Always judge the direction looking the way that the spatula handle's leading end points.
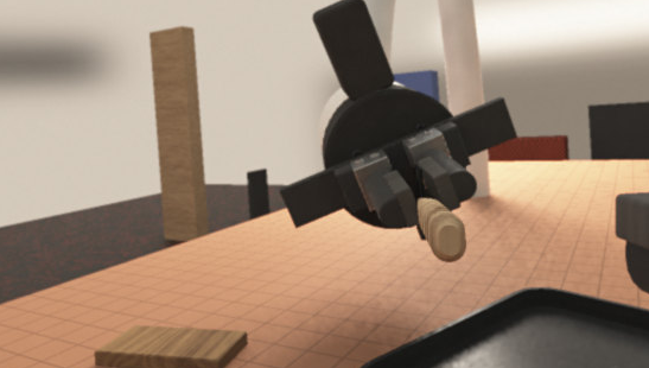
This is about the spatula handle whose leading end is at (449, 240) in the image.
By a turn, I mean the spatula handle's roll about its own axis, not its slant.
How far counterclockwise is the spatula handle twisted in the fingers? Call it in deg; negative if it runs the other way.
19
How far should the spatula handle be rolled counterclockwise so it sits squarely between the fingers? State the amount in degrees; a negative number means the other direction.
-19
